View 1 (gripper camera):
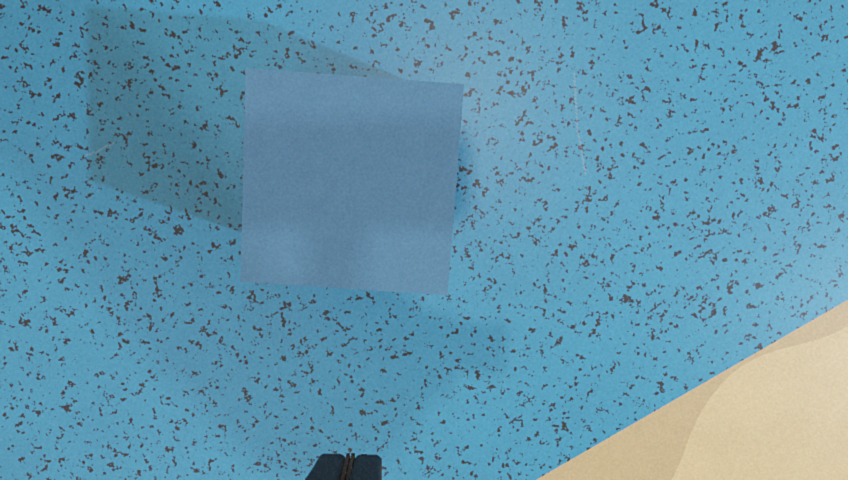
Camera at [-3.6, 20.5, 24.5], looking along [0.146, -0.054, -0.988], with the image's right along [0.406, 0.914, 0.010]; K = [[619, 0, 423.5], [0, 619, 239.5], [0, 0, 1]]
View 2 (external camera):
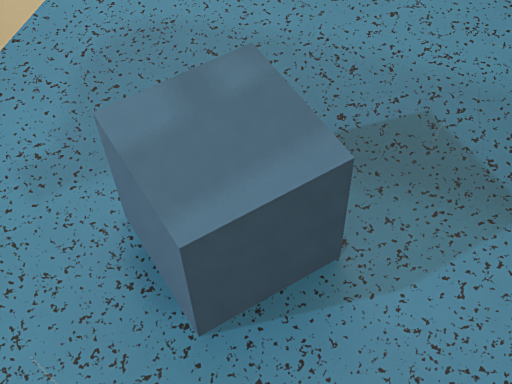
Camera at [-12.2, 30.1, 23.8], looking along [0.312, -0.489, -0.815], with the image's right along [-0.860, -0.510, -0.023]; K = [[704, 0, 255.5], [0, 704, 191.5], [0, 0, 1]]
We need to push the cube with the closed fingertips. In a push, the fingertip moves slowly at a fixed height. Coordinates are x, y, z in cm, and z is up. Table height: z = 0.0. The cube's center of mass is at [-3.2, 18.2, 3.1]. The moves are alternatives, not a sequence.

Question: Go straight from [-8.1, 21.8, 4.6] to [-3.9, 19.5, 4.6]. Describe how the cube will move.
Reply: It slides, and turns clockwise by about 5° (seen from above).

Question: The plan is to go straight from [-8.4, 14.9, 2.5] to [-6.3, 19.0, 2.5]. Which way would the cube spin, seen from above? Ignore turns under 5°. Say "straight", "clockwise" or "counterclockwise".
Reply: clockwise

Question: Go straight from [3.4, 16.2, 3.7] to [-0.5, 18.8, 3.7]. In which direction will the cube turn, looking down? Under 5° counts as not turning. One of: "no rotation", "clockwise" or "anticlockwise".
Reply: anticlockwise

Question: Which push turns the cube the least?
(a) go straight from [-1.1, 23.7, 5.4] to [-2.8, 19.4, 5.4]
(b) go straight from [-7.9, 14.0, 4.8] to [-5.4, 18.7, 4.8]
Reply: (a)
